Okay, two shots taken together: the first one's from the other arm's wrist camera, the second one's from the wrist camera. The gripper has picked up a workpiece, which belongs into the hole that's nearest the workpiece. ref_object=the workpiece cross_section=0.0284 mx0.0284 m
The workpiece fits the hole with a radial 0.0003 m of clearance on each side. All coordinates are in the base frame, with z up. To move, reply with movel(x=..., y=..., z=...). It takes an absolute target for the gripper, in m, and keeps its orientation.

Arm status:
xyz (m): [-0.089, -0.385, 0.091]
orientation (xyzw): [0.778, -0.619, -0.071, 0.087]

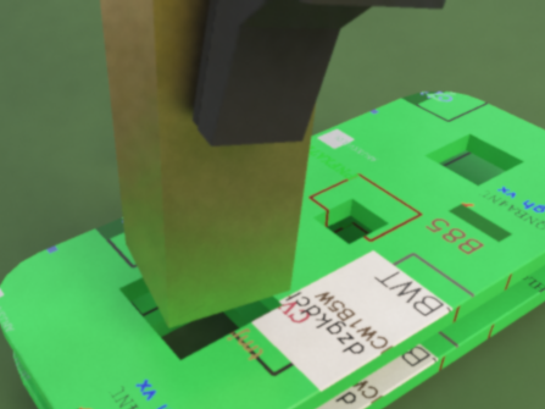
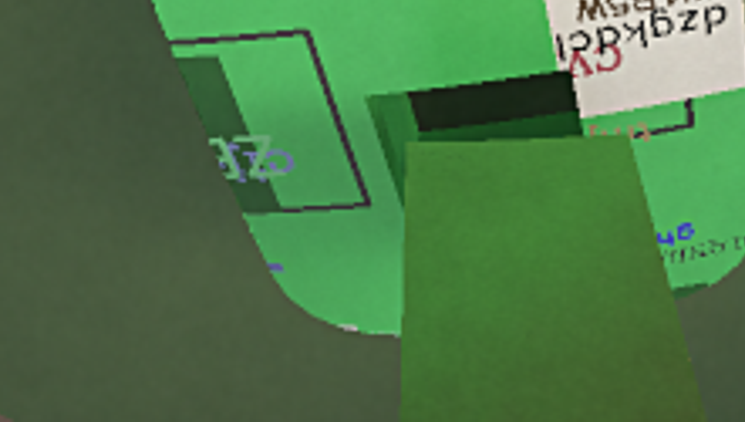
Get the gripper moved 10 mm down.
movel(x=-0.089, y=-0.385, z=0.081)
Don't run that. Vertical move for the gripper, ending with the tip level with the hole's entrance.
movel(x=-0.089, y=-0.385, z=0.078)
